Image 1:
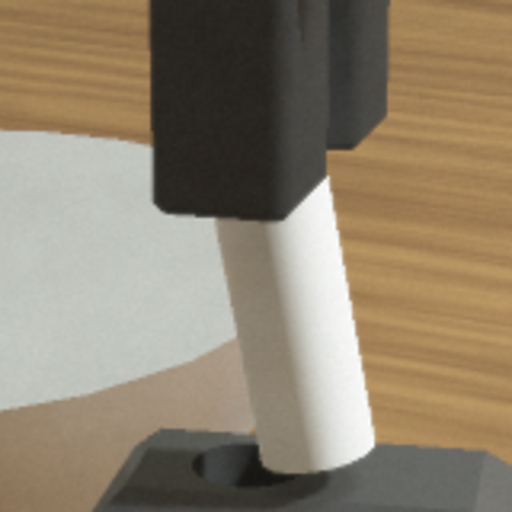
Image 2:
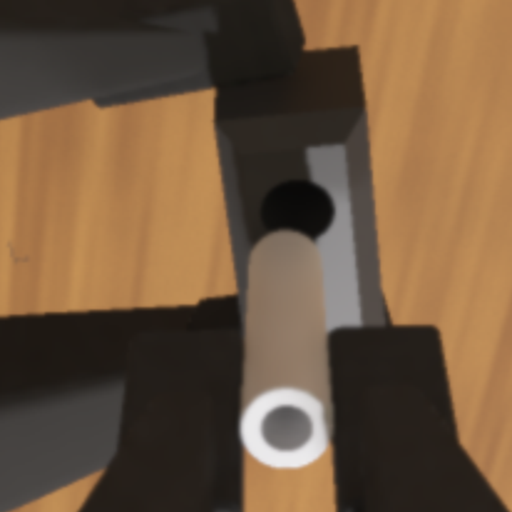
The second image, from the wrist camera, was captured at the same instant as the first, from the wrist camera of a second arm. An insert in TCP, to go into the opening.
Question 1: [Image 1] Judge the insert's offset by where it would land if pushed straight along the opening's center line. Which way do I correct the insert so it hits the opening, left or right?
left
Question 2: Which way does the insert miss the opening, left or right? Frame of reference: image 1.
right
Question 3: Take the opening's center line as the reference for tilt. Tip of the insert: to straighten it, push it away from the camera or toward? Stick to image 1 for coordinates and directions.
Away
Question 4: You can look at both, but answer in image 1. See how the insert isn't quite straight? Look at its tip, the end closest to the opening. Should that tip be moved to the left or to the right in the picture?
Left
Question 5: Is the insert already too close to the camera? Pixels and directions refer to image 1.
Yes
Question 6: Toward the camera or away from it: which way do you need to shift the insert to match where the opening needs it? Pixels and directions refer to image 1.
Away
